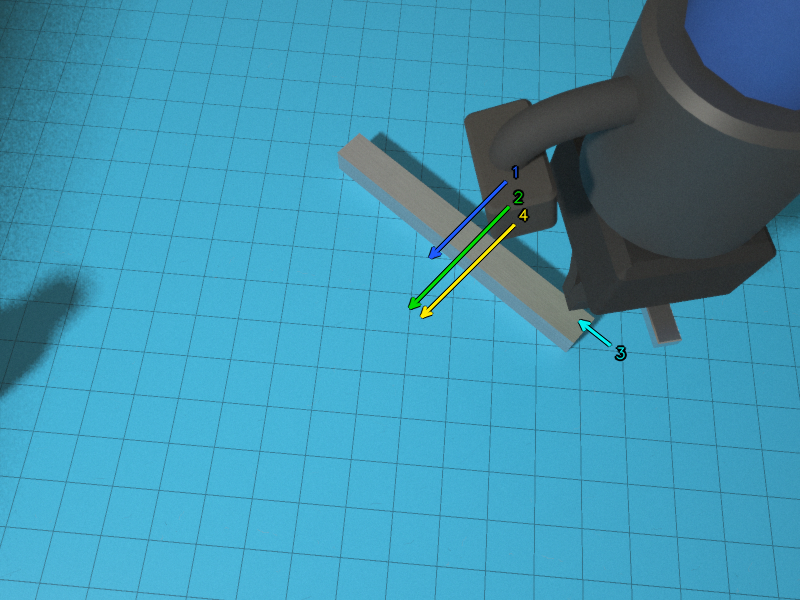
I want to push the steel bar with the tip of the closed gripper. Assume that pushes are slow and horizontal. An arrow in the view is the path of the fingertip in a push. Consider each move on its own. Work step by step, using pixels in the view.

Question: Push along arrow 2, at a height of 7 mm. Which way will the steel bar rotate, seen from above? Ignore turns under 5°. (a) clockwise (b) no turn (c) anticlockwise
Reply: Center of mass: [458, 238]
Path: [508, 207] to [410, 307]
Looking along the push, its line passes 9 mm left of the center of mass.
Pushing on the left turns it clockwise.
Answer: a

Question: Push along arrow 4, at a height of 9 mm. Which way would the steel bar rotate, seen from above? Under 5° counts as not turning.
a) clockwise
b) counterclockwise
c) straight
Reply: Center of mass: [458, 238]
Path: [513, 225] to [422, 316]
Looking along the push, its line passes 19 mm left of the center of mass.
Pushing on the left turns it clockwise.
Answer: a
